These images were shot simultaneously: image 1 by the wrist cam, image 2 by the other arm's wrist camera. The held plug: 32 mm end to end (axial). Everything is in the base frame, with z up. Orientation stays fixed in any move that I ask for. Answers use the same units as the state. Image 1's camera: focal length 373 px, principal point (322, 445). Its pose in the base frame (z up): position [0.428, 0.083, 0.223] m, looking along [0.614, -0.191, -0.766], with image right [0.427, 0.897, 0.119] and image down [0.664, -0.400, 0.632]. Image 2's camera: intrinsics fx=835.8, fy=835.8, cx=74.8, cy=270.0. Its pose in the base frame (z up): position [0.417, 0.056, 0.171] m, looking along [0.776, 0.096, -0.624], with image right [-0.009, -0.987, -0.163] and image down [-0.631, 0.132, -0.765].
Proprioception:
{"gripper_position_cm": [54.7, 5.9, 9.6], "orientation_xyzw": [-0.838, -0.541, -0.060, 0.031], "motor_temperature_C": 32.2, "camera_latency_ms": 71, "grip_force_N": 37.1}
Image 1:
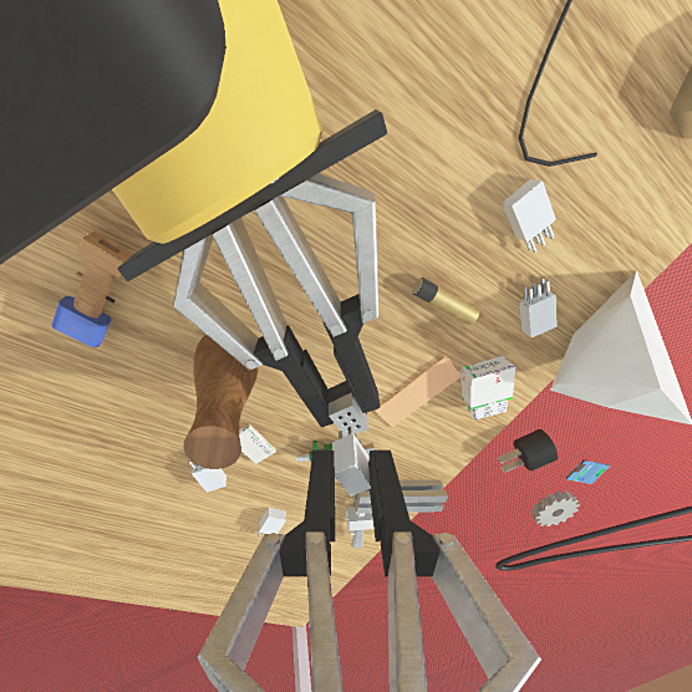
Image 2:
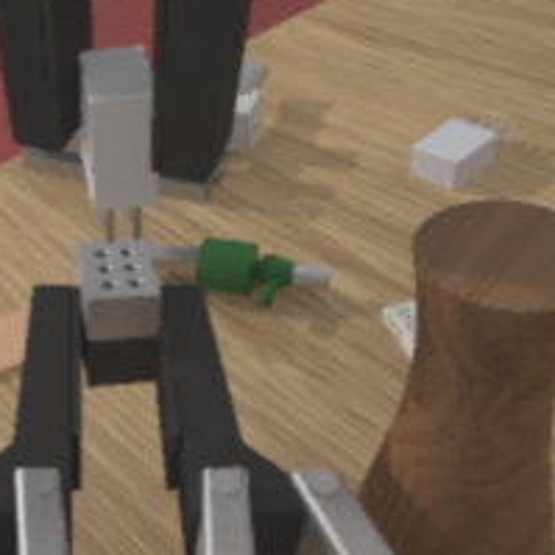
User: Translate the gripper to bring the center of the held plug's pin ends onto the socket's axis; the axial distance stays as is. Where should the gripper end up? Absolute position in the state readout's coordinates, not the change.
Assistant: [54.7, 5.9, 9.6]

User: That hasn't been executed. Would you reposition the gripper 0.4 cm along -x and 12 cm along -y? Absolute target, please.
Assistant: [54.3, -6.1, 9.6]

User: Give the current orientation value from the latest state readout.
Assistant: [-0.838, -0.541, -0.060, 0.031]
